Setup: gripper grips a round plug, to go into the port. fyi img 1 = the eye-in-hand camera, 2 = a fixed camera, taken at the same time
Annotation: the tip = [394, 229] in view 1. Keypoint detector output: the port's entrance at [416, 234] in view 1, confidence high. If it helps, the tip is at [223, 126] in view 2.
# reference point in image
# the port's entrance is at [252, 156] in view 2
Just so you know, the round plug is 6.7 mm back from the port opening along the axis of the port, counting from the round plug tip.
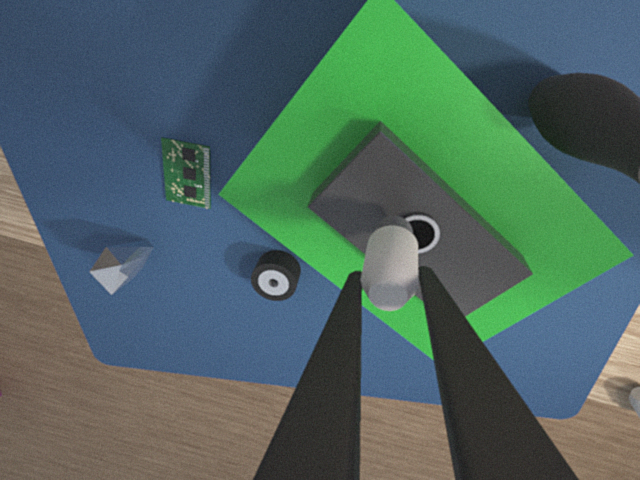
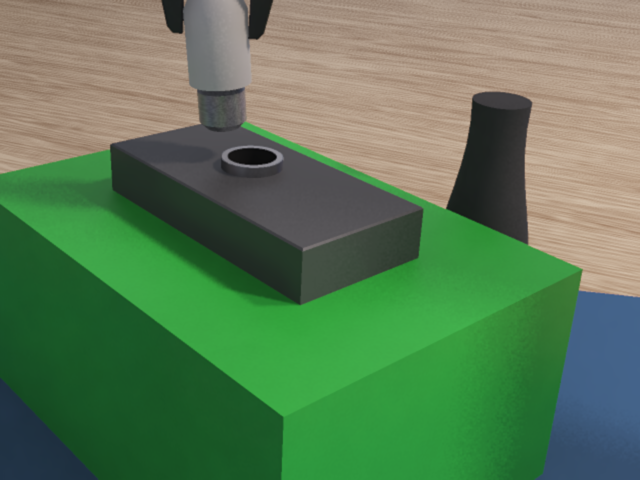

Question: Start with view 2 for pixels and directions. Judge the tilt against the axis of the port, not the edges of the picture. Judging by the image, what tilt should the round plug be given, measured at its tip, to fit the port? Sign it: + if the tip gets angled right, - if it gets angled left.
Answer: -4°
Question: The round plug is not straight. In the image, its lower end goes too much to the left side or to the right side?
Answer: right
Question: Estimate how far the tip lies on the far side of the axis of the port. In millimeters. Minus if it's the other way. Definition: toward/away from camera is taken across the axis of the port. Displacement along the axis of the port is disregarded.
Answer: +7.9
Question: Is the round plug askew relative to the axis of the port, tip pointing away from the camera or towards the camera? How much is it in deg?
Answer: Towards, 1 degree
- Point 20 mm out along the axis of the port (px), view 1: [420, 261]
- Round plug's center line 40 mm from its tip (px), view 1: [388, 290]
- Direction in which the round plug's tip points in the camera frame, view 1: [0.21, -0.51, 0.83]
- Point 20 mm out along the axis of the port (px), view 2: [253, 92]
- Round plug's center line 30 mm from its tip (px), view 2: [216, 29]
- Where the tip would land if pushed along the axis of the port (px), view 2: [223, 146]
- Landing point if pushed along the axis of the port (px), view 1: [393, 221]
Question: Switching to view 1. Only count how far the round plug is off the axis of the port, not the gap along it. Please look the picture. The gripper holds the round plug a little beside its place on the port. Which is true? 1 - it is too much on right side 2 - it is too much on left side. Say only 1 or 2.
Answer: 2
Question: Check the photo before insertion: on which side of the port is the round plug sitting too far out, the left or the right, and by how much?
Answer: The left, 9.0 mm
